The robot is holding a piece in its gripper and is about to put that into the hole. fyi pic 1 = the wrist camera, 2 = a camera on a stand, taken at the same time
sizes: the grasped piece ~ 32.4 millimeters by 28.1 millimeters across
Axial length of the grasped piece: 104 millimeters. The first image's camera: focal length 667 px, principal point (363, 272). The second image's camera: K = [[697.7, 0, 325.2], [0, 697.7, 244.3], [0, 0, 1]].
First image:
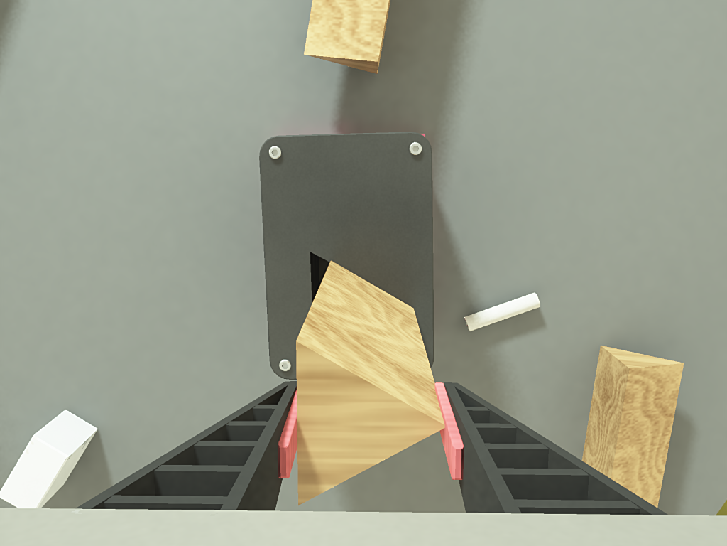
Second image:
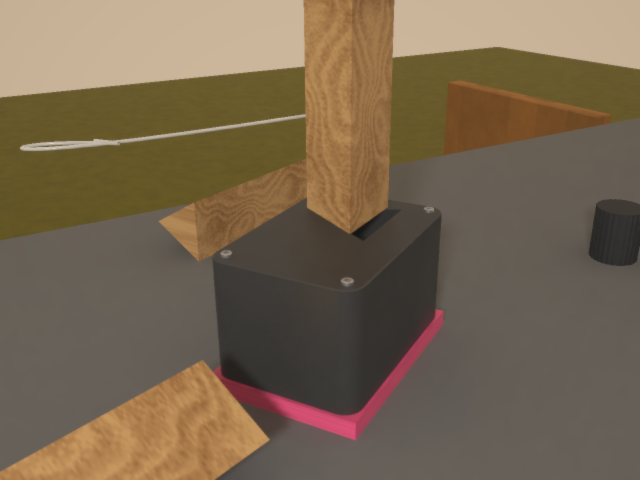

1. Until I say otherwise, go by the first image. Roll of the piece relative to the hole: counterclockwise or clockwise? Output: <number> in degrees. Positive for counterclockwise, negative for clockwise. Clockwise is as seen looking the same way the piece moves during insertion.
-2
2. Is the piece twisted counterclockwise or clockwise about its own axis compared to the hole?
clockwise
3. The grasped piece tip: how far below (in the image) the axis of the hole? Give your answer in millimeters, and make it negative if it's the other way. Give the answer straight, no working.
+1
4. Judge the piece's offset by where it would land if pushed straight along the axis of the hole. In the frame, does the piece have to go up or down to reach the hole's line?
It has to go up in the frame.
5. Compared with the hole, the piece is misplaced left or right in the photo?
Right
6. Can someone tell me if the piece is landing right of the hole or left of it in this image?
It's landing right of it.
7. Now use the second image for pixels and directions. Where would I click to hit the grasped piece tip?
(348, 215)
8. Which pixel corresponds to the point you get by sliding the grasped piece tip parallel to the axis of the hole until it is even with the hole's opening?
(348, 216)
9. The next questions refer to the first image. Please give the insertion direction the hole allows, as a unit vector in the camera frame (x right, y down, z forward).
[0.01, -0.16, 0.99]
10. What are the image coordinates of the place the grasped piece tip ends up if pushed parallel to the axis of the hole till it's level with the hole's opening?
(358, 307)
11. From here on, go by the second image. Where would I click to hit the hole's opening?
(358, 219)
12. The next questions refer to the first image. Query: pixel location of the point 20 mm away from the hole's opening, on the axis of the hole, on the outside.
(340, 317)
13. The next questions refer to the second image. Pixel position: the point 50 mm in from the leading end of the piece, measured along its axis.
(349, 86)
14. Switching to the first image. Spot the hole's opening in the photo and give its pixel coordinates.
(342, 303)
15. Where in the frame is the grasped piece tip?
(358, 307)
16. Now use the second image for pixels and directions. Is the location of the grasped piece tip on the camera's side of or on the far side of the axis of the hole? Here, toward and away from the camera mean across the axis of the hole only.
far side
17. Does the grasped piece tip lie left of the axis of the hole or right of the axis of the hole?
left
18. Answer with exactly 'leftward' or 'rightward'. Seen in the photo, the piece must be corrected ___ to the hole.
rightward
